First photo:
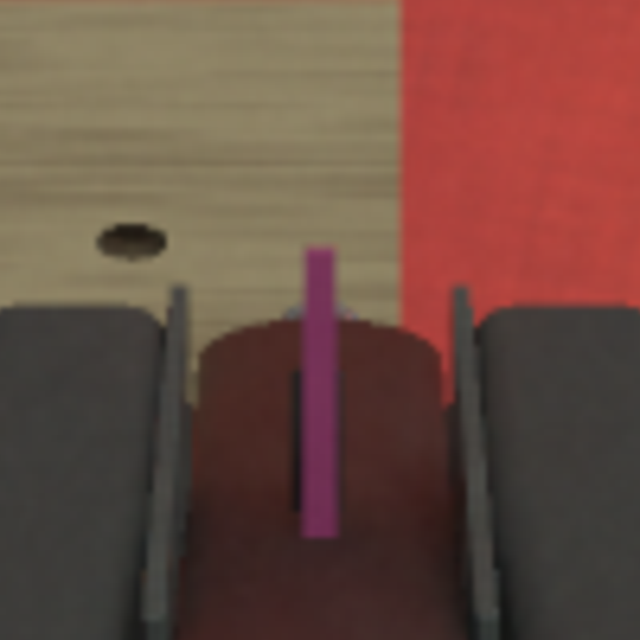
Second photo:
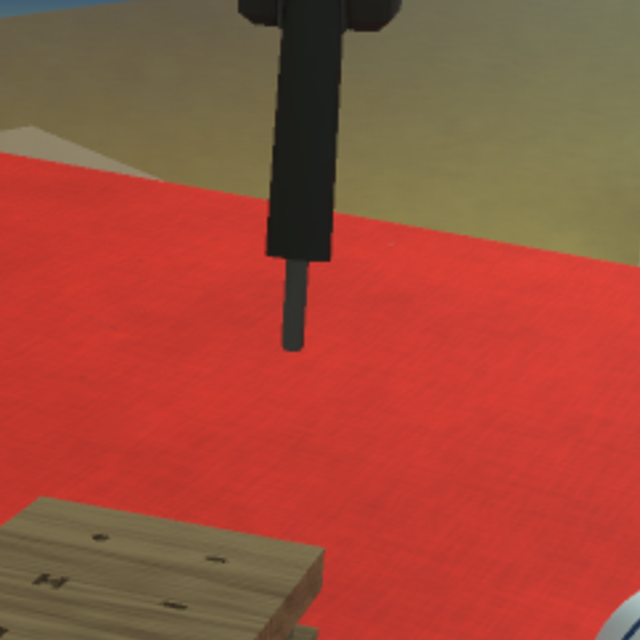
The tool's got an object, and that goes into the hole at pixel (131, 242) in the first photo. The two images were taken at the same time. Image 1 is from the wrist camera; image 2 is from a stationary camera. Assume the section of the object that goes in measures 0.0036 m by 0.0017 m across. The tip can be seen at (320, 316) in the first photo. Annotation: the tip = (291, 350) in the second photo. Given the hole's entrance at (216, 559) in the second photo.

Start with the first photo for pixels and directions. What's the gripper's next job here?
Tilt the object's tail end 2 deg toward the bottom of the picture, pivoting on its tip. Shift the object 9.6 mm to the left and 2.0 mm toward the bottom of the picture. Then slide it straight in.
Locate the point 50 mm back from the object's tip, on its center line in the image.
(320, 501)
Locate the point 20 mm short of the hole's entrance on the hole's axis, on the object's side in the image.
(121, 302)
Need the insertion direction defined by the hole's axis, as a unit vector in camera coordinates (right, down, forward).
[-0.02, -0.13, 0.99]
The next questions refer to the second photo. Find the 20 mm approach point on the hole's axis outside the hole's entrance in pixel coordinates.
(223, 442)
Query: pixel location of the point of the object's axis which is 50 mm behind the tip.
(312, 23)
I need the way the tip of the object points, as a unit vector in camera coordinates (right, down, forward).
[-0.05, 0.97, 0.23]
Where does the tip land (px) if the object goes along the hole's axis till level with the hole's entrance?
(276, 565)
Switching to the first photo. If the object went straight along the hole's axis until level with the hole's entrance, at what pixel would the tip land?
(308, 205)
